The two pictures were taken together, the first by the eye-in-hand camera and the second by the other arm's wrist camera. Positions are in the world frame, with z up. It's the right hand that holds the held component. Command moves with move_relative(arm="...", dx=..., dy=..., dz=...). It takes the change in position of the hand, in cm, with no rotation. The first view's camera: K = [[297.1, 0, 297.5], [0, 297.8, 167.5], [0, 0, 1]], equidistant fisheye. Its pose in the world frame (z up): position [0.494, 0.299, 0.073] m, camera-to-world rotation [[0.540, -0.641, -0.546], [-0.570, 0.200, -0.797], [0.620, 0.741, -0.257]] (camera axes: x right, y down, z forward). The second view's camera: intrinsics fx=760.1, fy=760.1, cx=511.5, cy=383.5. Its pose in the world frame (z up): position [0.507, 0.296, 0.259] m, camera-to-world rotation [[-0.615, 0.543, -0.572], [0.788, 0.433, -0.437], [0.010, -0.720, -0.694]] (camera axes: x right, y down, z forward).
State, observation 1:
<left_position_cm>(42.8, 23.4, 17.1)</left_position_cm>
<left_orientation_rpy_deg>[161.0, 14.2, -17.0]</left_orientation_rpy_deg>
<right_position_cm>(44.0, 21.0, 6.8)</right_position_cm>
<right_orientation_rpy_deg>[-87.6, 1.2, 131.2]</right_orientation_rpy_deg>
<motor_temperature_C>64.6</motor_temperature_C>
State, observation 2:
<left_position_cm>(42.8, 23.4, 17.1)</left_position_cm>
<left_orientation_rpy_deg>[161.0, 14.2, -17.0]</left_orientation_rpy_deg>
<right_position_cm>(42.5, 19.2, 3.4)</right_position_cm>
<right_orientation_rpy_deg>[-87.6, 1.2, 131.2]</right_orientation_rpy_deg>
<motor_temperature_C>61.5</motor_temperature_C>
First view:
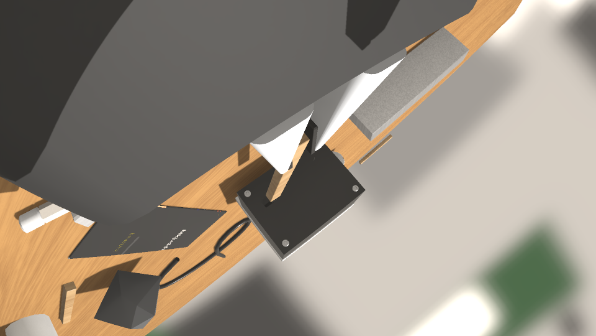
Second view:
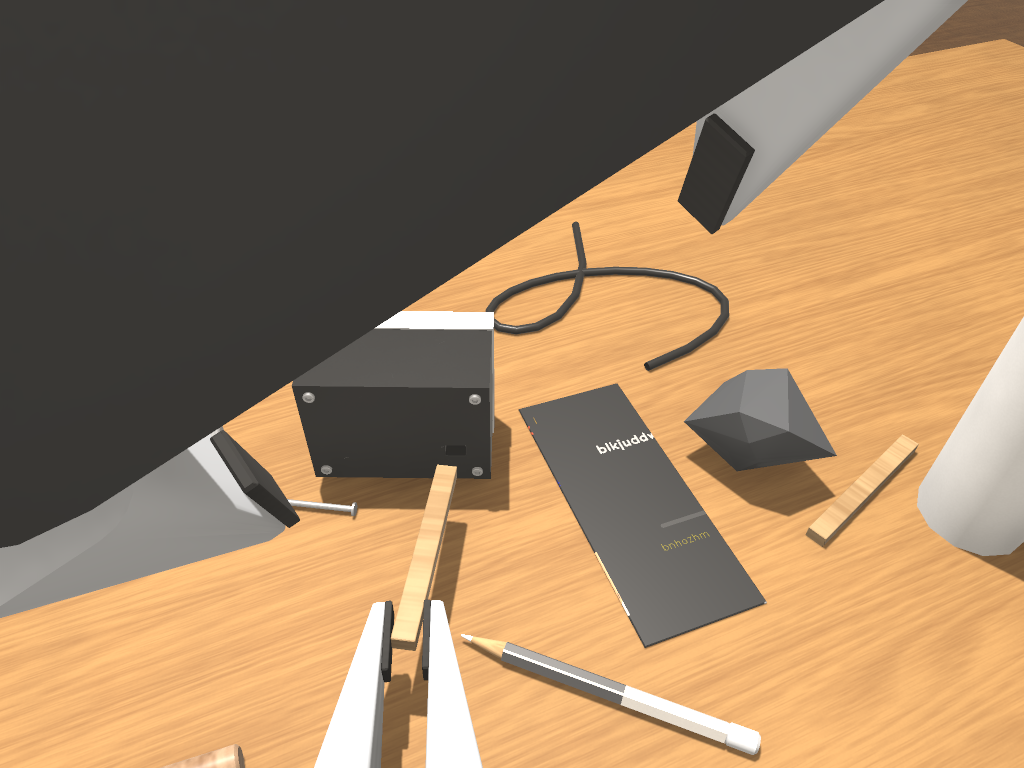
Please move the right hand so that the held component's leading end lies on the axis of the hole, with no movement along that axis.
move_relative(arm="right", dx=-0.2, dy=0.2, dz=-0.2)
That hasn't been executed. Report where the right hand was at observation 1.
(44.0, 21.0, 6.8)
